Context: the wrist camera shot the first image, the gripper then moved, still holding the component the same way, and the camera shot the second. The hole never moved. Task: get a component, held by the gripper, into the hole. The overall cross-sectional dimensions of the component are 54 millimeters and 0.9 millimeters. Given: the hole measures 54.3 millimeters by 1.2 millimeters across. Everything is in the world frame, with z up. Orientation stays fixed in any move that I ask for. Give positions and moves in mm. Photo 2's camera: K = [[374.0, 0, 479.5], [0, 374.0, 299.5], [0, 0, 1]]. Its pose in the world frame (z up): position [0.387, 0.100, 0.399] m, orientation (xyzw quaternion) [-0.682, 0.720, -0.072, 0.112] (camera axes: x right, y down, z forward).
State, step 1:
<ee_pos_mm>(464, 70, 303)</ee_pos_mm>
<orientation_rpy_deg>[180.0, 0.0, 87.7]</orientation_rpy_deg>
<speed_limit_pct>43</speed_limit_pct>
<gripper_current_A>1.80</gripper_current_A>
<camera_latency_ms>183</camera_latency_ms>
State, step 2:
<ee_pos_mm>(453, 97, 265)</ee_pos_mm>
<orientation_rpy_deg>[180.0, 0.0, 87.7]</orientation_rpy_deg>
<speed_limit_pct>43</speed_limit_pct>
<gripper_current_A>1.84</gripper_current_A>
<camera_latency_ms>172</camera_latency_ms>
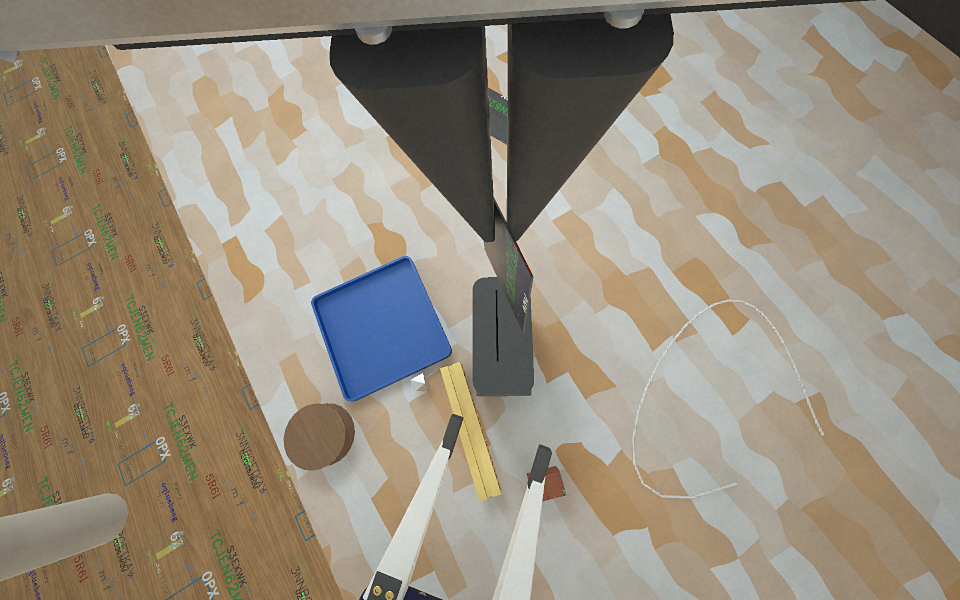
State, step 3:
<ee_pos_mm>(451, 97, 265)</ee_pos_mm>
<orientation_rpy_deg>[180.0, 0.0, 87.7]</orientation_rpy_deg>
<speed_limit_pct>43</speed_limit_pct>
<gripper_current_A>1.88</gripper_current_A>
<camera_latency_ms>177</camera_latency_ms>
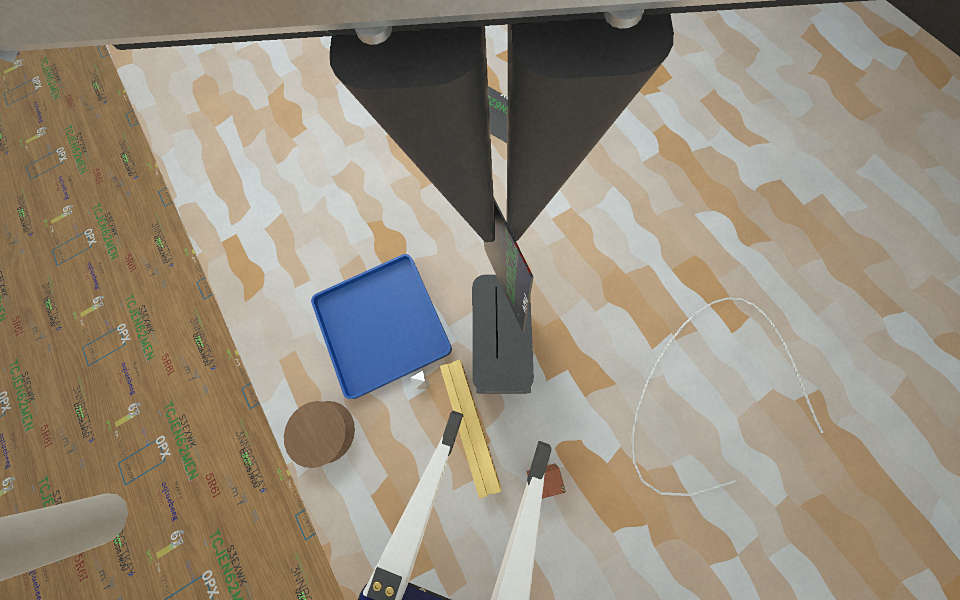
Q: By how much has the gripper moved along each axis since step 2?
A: (-2, 0, 0)
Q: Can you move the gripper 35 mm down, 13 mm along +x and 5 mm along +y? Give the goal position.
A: (464, 102, 230)
